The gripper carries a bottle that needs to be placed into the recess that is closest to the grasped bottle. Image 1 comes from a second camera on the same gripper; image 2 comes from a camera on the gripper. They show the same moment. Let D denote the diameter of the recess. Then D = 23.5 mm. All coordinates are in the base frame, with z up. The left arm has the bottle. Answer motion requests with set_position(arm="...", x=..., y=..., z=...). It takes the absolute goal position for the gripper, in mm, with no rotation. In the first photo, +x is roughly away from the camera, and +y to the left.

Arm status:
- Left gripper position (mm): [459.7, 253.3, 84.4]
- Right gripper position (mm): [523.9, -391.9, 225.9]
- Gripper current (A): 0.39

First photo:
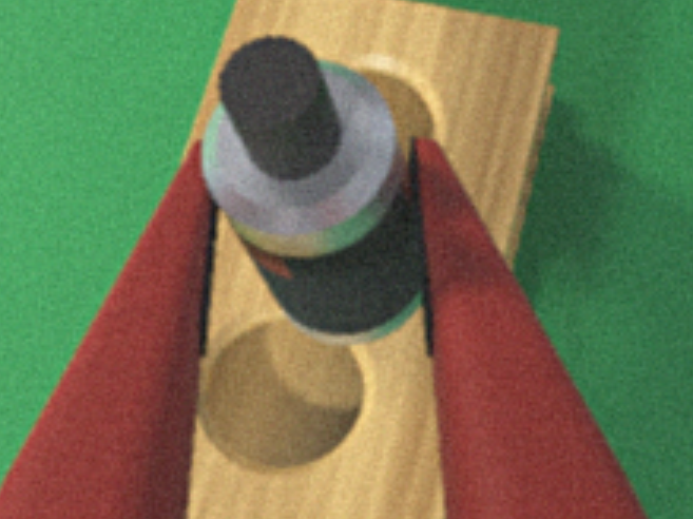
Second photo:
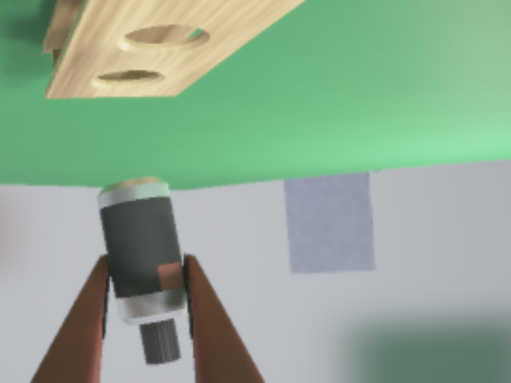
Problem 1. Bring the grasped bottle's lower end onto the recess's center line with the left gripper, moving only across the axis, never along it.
set_position(arm="left", x=460.8, y=265.8, z=84.4)
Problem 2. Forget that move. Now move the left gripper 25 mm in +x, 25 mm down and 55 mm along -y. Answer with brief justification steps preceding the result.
Now at [459.7, 253.3, 84.4]
Move by [25.0, -55.0, -25.0]
x: 459.7 + 25.0 = 484.7
y: 253.3 - 55.0 = 198.3
z: 84.4 - 25.0 = 59.4
Answer: set_position(arm="left", x=484.7, y=198.3, z=59.4)
